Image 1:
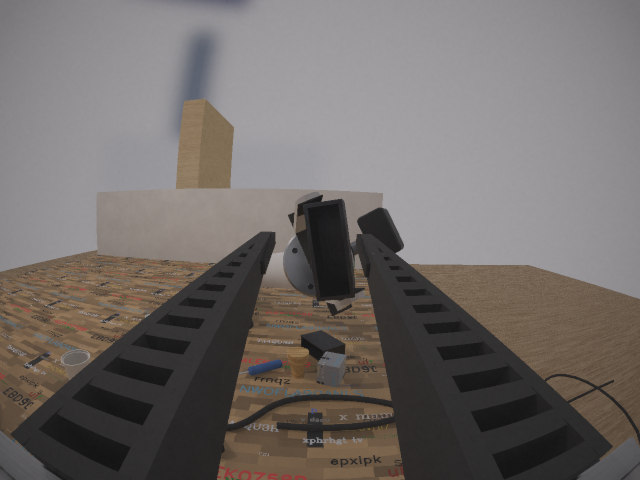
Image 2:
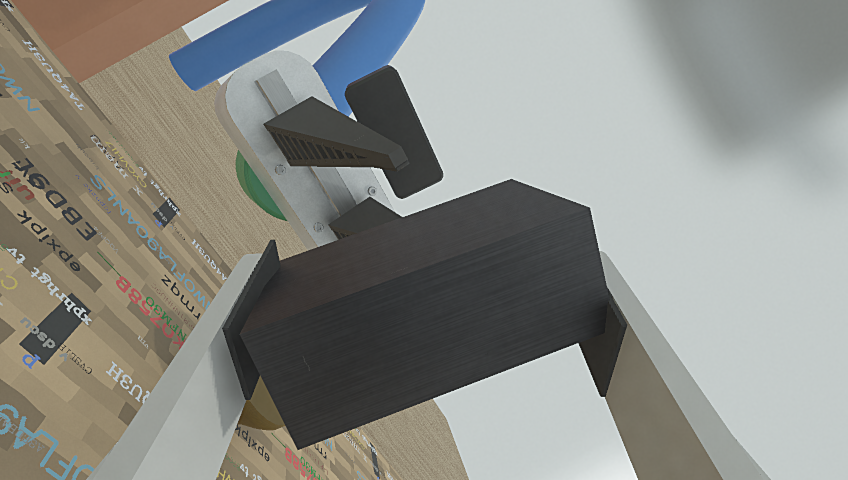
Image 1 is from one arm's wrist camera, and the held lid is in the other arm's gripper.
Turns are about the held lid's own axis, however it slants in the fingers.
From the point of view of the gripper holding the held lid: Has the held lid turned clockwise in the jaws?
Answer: No
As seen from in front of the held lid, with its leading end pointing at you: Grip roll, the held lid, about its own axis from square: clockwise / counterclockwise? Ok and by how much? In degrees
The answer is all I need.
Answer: Clockwise, 17 degrees
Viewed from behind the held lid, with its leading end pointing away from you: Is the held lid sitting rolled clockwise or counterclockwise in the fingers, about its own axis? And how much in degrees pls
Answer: Counterclockwise, 17 degrees
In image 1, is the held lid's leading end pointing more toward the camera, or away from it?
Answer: Toward
